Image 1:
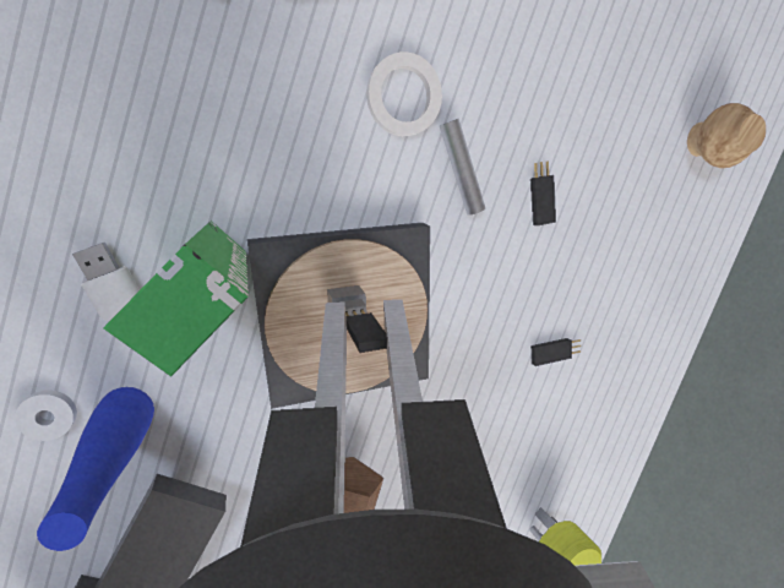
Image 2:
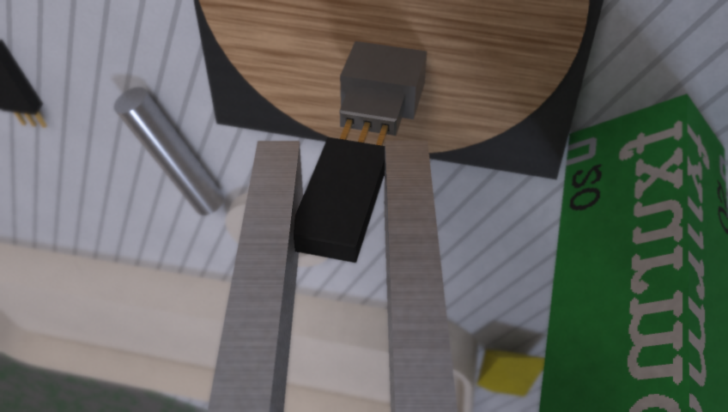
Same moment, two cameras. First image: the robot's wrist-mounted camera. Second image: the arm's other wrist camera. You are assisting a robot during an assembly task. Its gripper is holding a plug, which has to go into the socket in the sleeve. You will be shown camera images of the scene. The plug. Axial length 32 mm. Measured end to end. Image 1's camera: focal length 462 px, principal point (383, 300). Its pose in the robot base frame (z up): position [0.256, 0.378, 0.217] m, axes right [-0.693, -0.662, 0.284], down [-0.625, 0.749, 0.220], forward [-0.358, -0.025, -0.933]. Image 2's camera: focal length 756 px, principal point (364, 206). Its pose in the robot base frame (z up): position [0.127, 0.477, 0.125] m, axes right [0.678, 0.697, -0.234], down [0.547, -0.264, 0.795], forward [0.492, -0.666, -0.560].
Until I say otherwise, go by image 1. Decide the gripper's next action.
It's lined up and straight, so push it straight in.

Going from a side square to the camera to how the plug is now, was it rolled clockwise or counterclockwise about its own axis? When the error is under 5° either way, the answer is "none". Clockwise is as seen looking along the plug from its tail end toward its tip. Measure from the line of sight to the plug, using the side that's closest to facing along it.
Clockwise

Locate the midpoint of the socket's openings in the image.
(354, 311)

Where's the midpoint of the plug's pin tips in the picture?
(354, 312)

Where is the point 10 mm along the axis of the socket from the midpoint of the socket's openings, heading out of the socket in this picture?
(359, 321)

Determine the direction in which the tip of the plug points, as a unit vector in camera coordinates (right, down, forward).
[-0.29, -0.35, 0.89]

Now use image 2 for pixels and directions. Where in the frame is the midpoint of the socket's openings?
(367, 124)

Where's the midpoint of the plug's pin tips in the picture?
(367, 124)

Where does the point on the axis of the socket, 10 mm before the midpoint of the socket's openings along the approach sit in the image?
(354, 158)

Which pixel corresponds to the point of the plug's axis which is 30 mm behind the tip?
(325, 239)

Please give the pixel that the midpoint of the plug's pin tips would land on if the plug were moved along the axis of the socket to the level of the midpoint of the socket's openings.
(367, 124)

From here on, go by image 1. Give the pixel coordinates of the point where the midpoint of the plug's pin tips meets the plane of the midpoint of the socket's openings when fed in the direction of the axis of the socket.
(353, 312)
